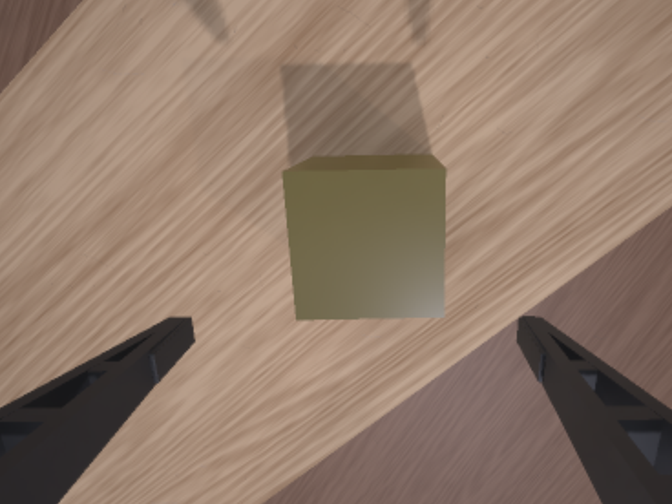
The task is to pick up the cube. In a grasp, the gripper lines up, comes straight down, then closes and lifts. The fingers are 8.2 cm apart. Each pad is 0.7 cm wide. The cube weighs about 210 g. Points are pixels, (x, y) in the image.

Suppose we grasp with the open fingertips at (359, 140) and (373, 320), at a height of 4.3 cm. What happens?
It's held firmly, and lifts cleanly.
